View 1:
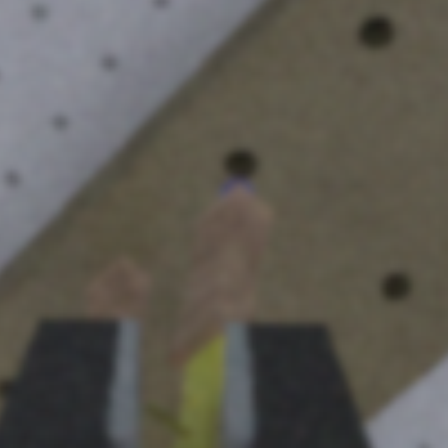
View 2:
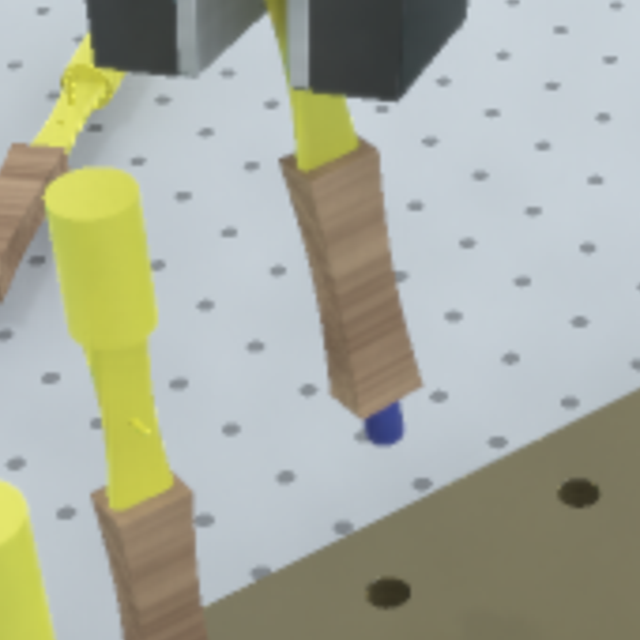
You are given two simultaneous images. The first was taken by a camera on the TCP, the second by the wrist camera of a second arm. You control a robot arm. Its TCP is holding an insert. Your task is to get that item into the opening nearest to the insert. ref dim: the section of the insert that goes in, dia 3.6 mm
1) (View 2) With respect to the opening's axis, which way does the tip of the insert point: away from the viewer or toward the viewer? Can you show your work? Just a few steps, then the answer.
If it were straight, the insert would be seen about 50° from end-on
It's seen about 51° from end-on
Its rear end leans 51 - 50 = 1° away from the viewer, so its tip points toward the viewer
So: toward
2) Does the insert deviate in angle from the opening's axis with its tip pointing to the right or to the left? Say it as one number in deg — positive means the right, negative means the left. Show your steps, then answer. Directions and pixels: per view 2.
Tip at (386, 435)
30 mm back along its center line: (328, 156)
If it were straight, that would be at (366, 157)
The difference has a component of 37.8 px to the left
At about 12.21 px/mm, that's 37.8 / 12.21 = 3.1 mm
Its rear end leans asin(3.1 / 30) = 6° that way, so its tip points to the right
So: 6
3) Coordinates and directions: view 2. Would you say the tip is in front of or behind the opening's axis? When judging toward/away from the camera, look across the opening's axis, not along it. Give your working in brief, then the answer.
View 2: tip at (386, 435), opening at (387, 592)
View 1: tip at (238, 191), opening at (241, 165)
Let g be the gap along the axis, d the offset away from view 2's camera, and s the offset to the right in view 2
s ≈ 0.9 mm
In view 2 it looks 14.2 mm out along the axis: 0.71 g + 0.7 d = 14.2
In view 1 it looks 2.9 mm out along the axis: 0.49 g - 0.85 d - 0.21 s = 2.9
Solving: g = 15.0 mm, d = 5.0 mm
So: behind
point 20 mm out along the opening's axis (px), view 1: (244, 255)
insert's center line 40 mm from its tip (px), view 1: (198, 424)
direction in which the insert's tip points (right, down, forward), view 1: [0.10, -0.57, 0.82]
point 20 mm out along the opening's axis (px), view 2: (375, 429)
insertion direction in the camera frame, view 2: [0.00, 0.77, 0.64]
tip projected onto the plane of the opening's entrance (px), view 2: (394, 554)
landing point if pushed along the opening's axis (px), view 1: (236, 127)
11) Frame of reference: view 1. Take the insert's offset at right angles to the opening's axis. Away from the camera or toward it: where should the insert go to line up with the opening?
Away from it
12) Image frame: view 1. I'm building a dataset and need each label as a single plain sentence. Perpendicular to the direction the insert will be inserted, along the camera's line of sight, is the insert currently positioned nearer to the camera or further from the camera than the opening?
It is positioned nearer to the camera.
